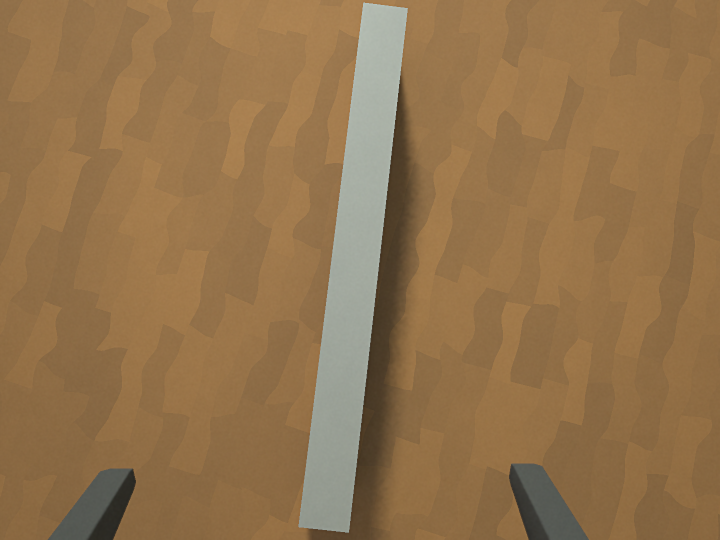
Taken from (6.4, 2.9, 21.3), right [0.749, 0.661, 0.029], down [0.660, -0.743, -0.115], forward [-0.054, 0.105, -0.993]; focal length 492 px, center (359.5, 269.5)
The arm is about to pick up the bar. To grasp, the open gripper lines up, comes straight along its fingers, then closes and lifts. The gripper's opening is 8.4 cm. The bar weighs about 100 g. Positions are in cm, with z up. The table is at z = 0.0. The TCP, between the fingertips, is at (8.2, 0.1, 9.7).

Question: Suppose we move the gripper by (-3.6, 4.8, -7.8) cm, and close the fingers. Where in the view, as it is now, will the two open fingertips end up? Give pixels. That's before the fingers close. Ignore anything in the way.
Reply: (238, 258) and (450, 258)

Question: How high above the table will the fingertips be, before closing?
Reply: 1.9 cm

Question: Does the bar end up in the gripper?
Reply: Yes.
